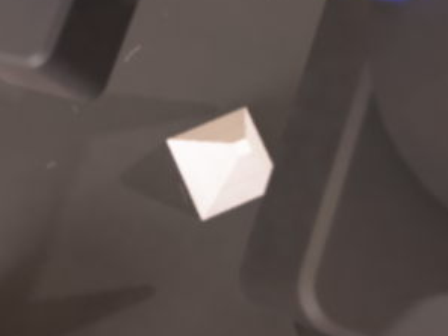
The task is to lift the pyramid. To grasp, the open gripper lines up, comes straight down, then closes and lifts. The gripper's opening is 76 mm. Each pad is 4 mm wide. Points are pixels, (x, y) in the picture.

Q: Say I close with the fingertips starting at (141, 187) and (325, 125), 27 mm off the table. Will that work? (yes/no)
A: yes
